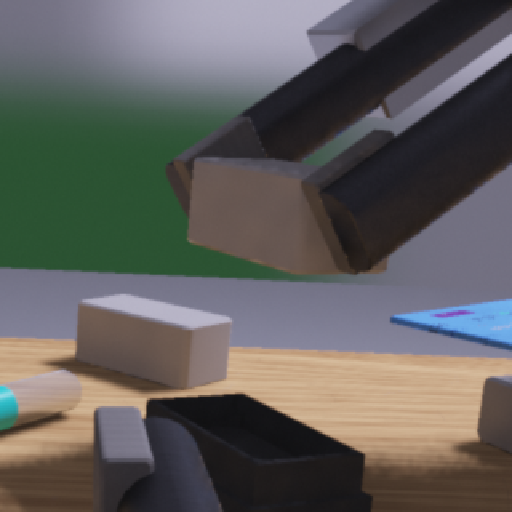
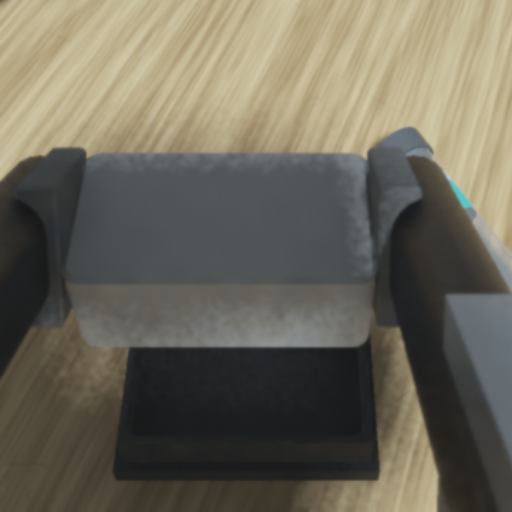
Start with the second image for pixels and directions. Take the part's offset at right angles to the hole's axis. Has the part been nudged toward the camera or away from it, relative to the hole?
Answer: Toward it
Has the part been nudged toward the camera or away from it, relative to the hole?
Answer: Toward it
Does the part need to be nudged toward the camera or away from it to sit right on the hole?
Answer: Away from it
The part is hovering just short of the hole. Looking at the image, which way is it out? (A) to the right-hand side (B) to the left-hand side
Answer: B
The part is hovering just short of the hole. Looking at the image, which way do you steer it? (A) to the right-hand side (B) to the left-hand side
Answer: A
